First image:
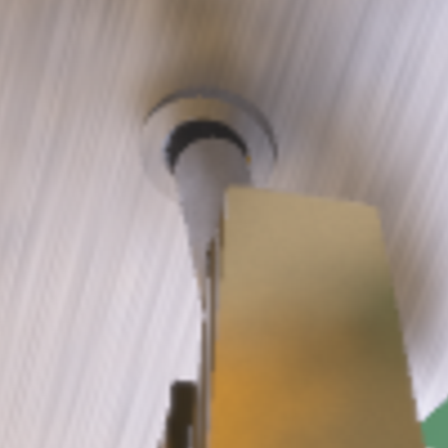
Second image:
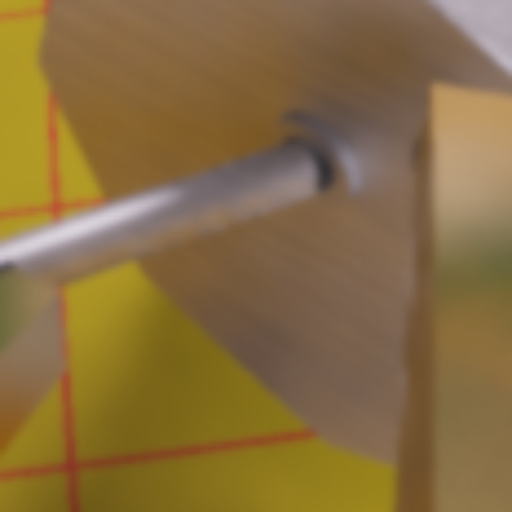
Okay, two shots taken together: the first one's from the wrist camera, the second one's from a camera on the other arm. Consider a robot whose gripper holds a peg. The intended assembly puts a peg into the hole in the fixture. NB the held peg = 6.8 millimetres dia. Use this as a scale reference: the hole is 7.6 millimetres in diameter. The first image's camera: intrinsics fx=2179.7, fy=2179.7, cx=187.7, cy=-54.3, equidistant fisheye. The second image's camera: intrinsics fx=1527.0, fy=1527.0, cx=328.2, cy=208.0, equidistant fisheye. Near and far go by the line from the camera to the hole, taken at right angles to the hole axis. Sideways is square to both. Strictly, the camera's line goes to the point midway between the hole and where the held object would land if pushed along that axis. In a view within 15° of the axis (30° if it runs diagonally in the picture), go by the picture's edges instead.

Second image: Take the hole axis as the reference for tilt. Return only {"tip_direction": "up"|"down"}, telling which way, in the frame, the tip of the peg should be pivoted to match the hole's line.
{"tip_direction": "up"}
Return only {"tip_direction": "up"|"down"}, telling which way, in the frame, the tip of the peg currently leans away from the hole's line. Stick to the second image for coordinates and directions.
{"tip_direction": "down"}
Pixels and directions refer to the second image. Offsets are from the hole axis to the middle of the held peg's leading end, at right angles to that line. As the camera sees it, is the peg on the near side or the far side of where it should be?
the near side
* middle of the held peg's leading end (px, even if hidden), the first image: (210, 168)
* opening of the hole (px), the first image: (205, 156)
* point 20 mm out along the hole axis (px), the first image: (161, 282)
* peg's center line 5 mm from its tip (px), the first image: (215, 188)
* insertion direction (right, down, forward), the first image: [0.20, -0.45, 0.87]
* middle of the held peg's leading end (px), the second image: (305, 167)
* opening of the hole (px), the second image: (307, 165)
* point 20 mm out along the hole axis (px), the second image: (196, 269)
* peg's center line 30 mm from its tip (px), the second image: (80, 246)
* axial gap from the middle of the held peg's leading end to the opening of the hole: 1.0 mm
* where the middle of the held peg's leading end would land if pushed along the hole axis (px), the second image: (310, 162)
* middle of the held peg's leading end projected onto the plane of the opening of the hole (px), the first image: (212, 162)
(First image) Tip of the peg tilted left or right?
Left
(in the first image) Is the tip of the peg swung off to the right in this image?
No.
